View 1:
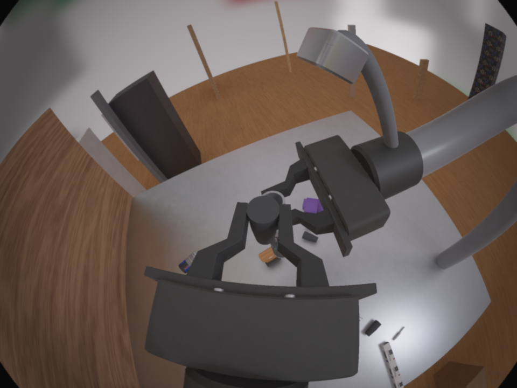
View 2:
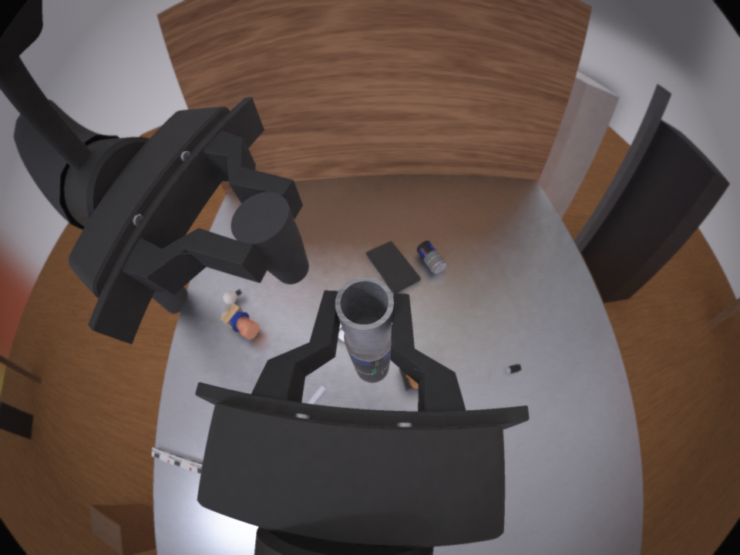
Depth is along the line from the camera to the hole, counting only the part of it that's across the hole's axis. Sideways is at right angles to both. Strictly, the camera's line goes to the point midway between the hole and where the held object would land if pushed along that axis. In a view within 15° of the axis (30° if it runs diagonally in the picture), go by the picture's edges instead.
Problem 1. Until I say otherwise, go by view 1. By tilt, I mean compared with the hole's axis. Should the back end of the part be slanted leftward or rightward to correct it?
It should be slanted leftward.
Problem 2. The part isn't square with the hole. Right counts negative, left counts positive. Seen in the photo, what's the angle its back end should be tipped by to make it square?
7°
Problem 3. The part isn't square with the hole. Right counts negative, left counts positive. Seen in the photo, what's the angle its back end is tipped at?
-7°
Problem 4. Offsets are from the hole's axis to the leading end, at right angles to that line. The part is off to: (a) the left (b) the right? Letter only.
a
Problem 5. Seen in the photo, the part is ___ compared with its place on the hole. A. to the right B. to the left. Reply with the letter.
B
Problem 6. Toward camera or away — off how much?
32.3 mm toward the camera.
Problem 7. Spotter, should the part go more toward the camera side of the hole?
No
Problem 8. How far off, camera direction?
32.3 mm too close to the camera.
